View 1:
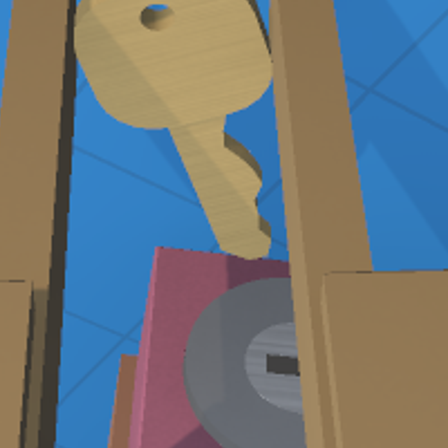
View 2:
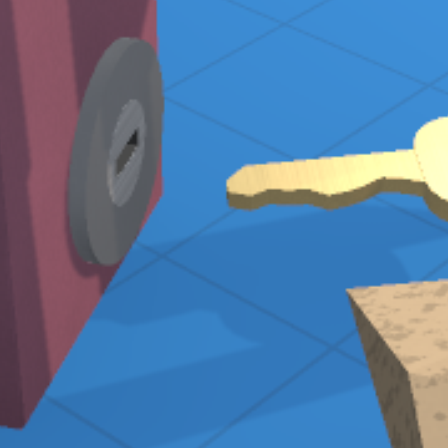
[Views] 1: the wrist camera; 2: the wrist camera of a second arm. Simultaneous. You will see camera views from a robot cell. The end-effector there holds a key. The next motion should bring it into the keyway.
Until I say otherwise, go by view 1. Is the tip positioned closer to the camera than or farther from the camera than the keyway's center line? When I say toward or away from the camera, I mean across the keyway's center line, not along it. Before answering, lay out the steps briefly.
View 1: tip at (257, 250), keyway at (298, 366)
View 2: tip at (227, 194), keyway at (126, 152)
Let g be the gap along the axis, d the offset away from view 1's camera, and s the offset to the right in view 1
s ≈ -9.0 mm
In view 1 it looks 13.0 mm out along the axis: 0.61 g + 0.79 d + 0.03 s = 13.0
In view 2 it looks 14.5 mm out along the axis: 0.95 g + 0.12 d - 0.28 s = 14.5
Solving: g = 11.6 mm, d = 7.8 mm
Final answer: farther
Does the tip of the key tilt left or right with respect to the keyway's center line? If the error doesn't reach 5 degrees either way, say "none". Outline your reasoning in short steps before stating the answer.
Tip at (257, 250)
30 mm back along its center line: (193, 92)
If it were straight, that would be at (295, 85)
The difference has a component of 96.8 px left
At about 8.33 px/mm, that's 96.8 / 8.33 = 11.6 mm
Its back end leans asin(11.6 / 30) = 23° that way, so its tip points right
Final answer: right
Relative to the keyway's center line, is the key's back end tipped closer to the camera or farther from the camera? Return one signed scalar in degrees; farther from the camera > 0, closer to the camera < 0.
-6
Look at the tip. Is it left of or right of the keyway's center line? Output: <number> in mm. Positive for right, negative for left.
-9.0
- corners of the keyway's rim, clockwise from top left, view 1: (266, 354), (330, 361), (330, 379), (265, 372)
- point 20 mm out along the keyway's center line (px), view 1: (325, 269)
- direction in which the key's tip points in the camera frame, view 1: [0.26, 0.73, 0.63]
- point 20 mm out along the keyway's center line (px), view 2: (271, 175)
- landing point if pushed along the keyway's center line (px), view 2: (147, 181)
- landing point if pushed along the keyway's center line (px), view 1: (245, 305)
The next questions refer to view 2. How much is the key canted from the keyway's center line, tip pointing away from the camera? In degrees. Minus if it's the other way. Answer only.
-19
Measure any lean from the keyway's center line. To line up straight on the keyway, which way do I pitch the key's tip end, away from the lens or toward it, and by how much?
Away from the lens, 19°
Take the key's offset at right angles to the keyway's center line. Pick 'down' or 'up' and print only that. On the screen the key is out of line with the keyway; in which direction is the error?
down
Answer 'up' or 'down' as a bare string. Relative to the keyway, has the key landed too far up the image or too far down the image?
down
